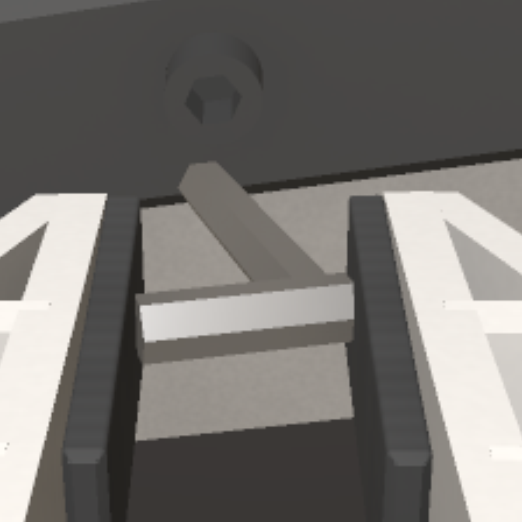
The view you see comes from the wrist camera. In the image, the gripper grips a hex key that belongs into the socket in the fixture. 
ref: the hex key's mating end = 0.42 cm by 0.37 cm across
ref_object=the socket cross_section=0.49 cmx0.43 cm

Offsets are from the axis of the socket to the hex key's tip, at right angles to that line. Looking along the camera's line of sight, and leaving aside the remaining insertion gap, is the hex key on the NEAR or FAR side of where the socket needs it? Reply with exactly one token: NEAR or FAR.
FAR

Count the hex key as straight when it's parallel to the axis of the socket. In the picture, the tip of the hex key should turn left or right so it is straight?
right

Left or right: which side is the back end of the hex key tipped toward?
Right

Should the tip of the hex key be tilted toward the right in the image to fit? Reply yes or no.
yes

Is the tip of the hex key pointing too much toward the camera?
No

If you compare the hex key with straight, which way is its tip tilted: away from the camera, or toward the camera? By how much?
Away from the camera, 12.2 degrees

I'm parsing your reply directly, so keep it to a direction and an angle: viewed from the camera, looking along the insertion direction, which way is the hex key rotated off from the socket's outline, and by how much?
clockwise 8.0°

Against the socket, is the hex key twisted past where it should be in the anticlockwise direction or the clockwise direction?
clockwise
